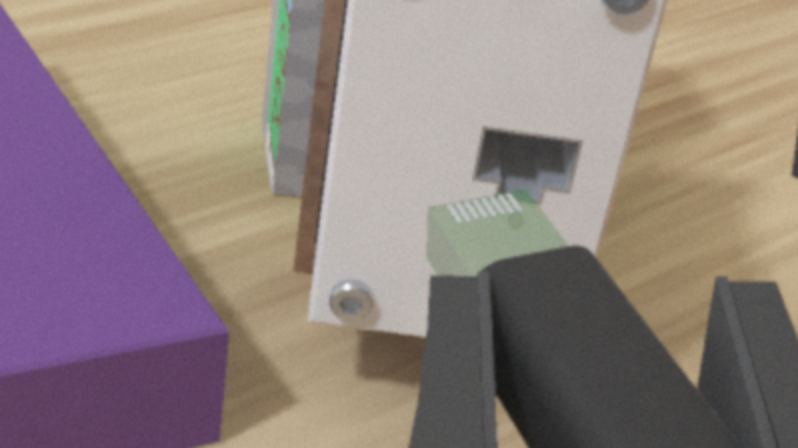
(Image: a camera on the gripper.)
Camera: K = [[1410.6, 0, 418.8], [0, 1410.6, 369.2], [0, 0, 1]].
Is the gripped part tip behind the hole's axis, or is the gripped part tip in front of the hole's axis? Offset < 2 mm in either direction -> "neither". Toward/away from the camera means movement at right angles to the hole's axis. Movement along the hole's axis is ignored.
In front

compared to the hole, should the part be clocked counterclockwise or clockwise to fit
clockwise

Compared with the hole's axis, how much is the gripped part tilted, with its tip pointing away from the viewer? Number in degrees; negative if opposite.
-6

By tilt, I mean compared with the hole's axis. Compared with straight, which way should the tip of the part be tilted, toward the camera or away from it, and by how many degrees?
Away from the camera, 6°

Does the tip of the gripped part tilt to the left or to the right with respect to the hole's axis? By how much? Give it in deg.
20° left

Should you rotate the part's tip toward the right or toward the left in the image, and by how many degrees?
Toward the right, 20°

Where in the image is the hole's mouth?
[527, 160]

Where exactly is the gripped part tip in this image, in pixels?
[475, 222]

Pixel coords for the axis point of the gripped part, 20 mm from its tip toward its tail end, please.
[548, 329]

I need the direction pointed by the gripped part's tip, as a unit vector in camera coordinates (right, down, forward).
[-0.34, -0.62, 0.71]

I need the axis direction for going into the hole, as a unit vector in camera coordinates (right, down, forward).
[0.01, -0.60, 0.80]

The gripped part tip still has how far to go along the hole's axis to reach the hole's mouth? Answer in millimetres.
24.1 mm

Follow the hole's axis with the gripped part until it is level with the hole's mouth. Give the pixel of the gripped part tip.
[471, 121]
